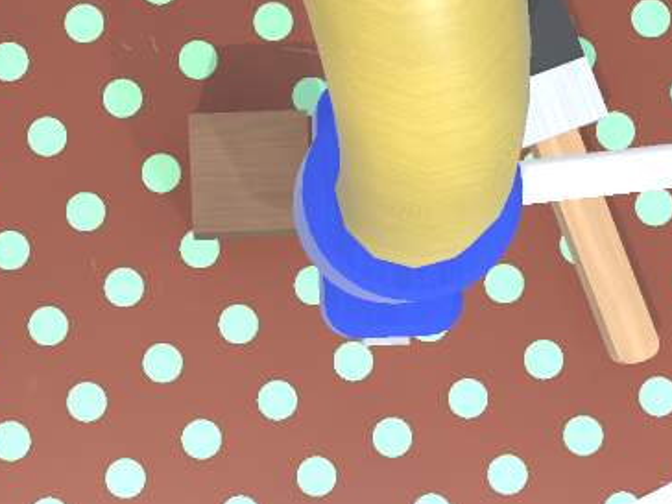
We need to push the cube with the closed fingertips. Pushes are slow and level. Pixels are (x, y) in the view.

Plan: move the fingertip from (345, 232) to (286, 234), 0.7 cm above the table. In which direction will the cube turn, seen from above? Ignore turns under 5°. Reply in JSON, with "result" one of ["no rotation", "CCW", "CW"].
{"result": "CW"}
